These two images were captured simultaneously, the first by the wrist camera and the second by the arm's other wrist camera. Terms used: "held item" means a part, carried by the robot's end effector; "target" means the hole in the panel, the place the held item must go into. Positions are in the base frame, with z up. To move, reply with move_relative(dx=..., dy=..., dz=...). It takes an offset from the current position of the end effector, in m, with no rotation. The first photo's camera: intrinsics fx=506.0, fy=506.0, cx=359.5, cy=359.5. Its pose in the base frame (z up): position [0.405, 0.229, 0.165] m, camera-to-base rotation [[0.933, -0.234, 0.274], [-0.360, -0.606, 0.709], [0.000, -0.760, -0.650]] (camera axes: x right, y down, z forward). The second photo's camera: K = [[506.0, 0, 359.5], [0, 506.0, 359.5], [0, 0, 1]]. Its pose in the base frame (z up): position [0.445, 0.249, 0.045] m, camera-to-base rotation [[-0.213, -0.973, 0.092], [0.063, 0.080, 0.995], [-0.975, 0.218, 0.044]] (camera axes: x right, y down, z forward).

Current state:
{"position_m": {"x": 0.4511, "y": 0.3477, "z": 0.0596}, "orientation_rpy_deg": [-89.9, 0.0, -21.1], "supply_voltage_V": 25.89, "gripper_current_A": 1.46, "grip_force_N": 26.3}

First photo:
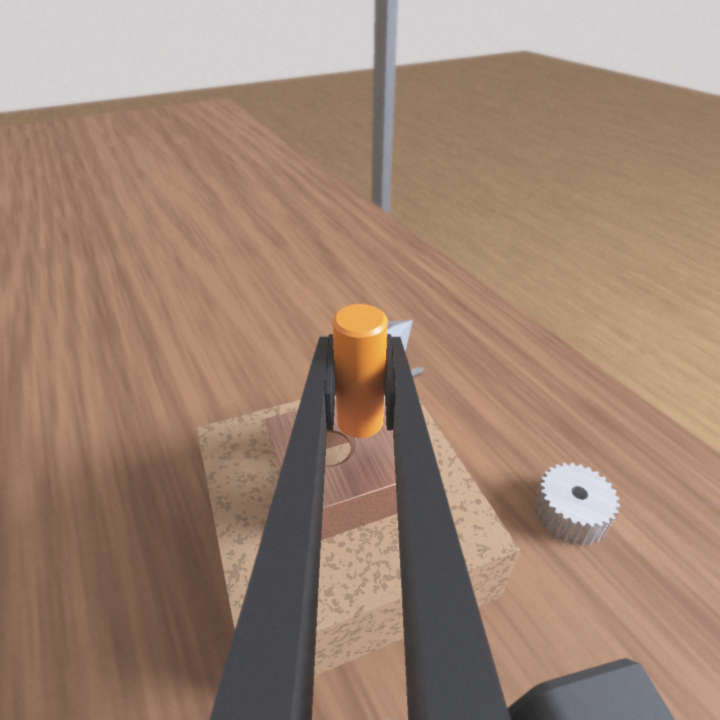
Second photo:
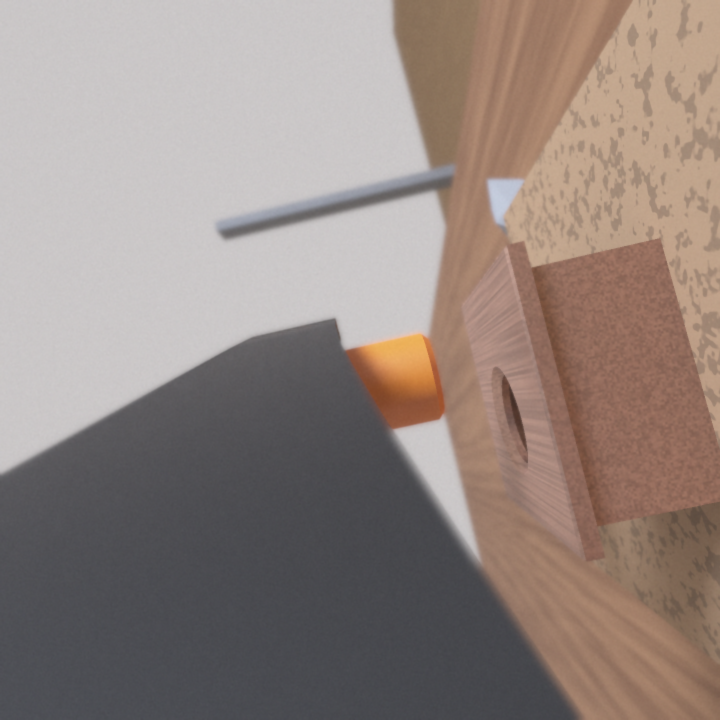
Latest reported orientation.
[-89.9, 0.0, -21.1]
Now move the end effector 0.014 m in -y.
move_relative(dx=0.0000, dy=-0.0140, dz=0.0000)
